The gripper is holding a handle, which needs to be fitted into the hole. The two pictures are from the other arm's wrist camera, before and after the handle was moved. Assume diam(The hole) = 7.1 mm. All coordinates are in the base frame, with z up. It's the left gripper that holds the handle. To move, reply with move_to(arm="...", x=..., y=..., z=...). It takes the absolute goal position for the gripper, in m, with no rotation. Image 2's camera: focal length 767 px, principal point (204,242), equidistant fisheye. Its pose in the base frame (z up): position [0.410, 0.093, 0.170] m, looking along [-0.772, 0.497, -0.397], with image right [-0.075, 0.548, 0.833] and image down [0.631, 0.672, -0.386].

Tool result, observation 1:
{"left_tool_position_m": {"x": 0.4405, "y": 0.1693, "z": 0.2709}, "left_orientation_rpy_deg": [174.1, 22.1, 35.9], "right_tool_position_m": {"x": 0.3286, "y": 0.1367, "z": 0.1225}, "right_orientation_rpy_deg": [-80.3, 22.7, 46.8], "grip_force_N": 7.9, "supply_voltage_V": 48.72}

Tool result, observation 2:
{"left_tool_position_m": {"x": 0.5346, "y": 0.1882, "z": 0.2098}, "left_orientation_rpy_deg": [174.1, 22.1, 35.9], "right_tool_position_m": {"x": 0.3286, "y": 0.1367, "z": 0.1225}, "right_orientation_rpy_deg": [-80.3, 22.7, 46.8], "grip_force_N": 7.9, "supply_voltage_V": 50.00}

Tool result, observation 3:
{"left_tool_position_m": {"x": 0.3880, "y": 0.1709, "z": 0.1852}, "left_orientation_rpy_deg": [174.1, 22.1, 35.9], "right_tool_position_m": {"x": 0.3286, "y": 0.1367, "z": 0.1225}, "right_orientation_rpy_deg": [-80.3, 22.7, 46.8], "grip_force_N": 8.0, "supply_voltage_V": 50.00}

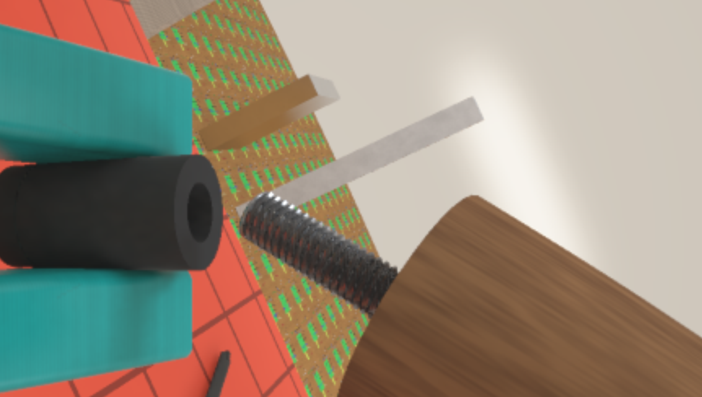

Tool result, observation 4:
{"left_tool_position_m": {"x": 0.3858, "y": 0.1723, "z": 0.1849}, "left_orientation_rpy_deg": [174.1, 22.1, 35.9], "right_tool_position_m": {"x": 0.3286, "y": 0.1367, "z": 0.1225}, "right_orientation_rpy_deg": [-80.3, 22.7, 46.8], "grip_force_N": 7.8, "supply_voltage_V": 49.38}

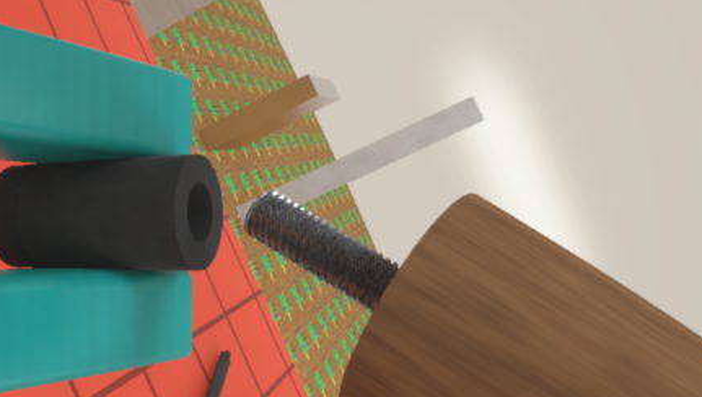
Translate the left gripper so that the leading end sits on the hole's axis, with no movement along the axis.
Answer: move_to(arm="left", x=0.3857, y=0.1723, z=0.1849)

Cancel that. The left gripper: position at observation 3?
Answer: {"x": 0.3880, "y": 0.1709, "z": 0.1852}

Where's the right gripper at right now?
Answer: {"x": 0.3286, "y": 0.1367, "z": 0.1225}

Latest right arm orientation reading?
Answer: [-80.3, 22.7, 46.8]
